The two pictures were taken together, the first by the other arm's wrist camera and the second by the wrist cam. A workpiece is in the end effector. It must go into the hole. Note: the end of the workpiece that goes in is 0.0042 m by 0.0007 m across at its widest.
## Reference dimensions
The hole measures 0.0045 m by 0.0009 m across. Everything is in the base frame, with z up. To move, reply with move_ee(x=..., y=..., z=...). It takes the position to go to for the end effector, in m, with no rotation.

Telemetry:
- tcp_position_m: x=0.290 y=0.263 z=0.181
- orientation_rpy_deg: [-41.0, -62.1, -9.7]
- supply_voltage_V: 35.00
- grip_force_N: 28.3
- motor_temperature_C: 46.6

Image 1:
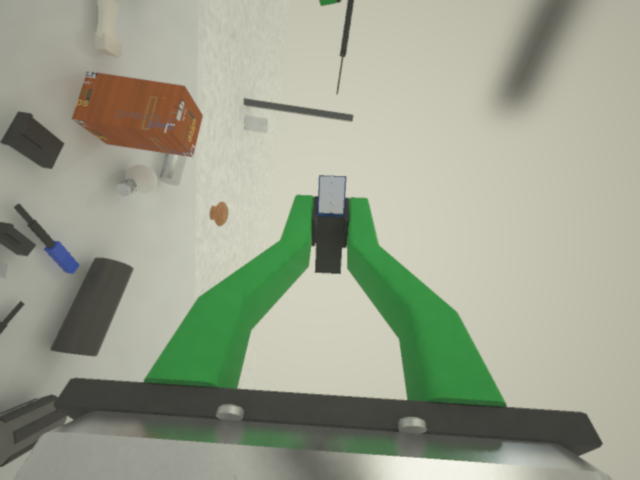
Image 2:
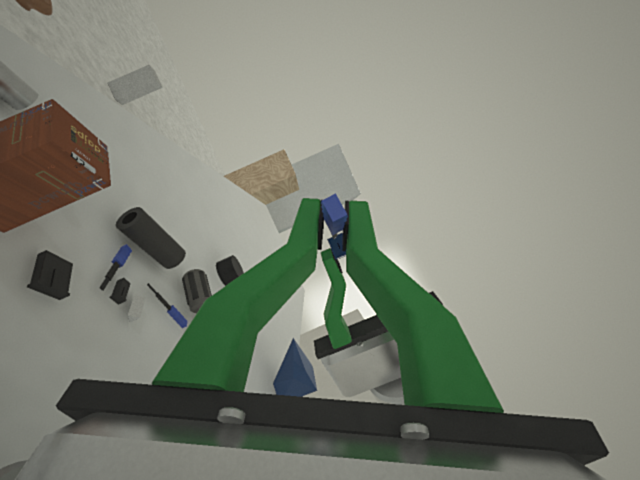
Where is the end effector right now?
x=0.290 y=0.263 z=0.181
